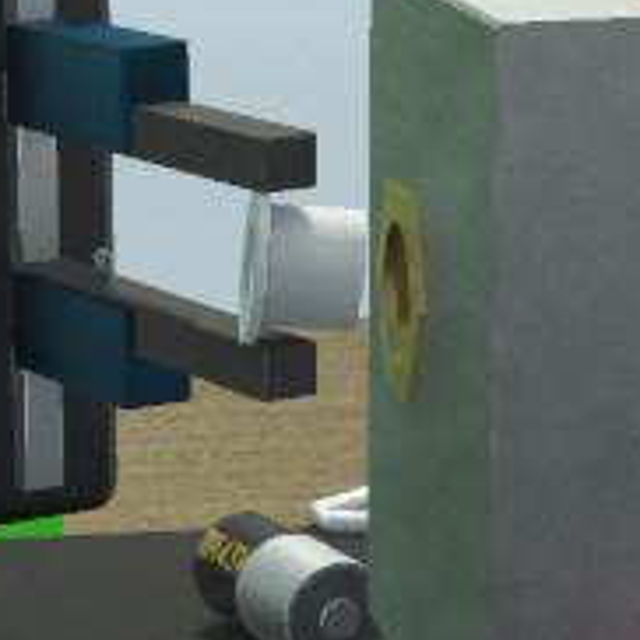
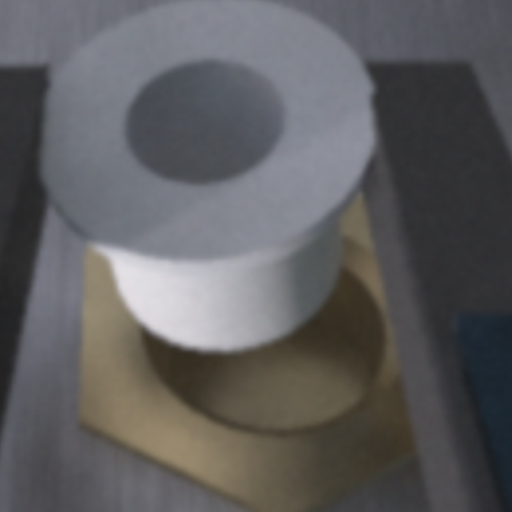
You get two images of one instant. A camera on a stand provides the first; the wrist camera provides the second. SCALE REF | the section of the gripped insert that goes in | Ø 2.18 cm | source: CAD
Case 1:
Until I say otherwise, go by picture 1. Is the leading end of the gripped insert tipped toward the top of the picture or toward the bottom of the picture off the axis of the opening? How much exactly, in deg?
7 degrees down
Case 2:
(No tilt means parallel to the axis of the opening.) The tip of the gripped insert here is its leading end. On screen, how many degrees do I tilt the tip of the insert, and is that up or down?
7°, up
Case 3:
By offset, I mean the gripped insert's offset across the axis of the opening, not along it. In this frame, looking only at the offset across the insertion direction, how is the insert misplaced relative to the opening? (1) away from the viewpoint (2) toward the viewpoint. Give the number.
2
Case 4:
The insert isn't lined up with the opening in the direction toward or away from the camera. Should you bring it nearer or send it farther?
Farther
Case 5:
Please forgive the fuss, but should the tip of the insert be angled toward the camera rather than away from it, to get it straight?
No
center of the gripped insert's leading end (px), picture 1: (357, 271)
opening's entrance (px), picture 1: (396, 291)
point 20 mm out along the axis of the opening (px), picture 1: (285, 296)
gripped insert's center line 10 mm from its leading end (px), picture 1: (301, 266)
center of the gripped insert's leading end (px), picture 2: (227, 251)
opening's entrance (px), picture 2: (274, 320)
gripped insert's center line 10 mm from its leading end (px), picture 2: (216, 187)
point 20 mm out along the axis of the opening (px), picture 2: (281, 185)
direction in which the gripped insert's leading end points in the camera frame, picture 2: [0.12, 0.64, 0.76]
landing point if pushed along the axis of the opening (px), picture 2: (227, 298)
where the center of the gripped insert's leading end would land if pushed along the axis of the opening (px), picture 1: (399, 269)
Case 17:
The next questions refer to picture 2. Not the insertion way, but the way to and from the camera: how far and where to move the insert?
2.4 mm closer to the camera
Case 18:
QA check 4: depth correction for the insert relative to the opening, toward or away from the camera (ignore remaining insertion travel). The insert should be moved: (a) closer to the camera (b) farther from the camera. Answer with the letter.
a
